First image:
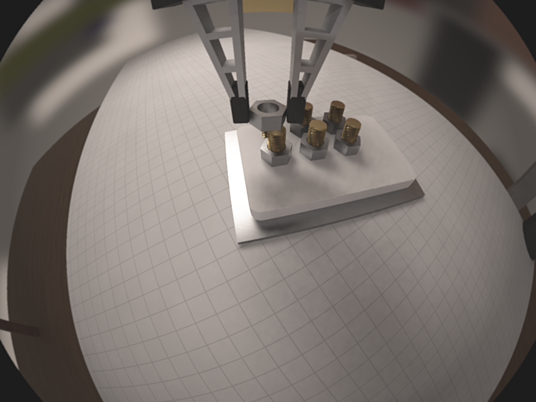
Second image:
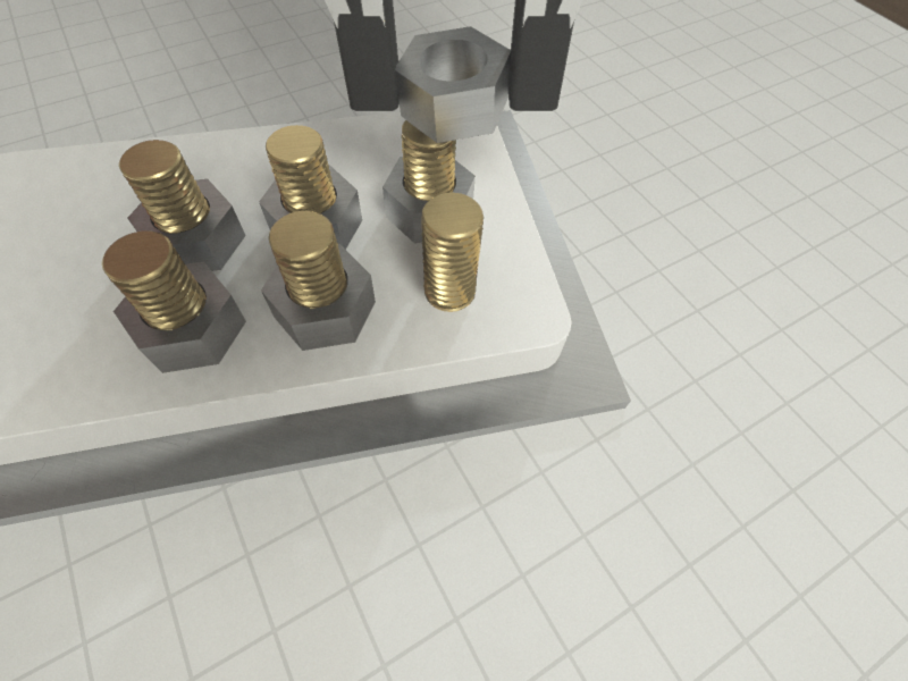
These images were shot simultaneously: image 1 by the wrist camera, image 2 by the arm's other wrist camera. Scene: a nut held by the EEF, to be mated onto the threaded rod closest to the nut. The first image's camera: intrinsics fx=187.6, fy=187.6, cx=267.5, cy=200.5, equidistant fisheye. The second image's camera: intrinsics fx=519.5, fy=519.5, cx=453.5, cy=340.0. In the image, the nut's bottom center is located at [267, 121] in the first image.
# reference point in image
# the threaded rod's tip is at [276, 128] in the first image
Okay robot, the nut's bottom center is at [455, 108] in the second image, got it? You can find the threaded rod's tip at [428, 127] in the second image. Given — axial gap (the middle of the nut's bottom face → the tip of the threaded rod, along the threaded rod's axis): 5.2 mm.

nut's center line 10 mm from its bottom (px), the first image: [268, 107]
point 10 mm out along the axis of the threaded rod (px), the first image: [276, 115]
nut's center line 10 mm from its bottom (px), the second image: [453, 60]
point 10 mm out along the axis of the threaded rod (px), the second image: [428, 83]
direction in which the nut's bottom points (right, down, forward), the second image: [0.04, 0.49, 0.87]
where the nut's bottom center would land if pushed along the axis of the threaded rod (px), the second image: [454, 130]
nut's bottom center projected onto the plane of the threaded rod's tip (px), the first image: [267, 128]

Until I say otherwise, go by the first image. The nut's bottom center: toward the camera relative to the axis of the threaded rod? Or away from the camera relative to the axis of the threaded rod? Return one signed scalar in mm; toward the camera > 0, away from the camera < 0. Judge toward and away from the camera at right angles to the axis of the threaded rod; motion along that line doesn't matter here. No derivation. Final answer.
-1

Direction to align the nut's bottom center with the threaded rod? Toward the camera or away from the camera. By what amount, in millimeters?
toward, 1 mm

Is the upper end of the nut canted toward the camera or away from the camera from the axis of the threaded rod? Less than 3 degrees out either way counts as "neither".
neither

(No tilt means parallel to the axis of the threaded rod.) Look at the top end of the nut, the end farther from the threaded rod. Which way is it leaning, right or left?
Right

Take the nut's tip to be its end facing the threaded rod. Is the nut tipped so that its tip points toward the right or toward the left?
Its tip points toward the left.
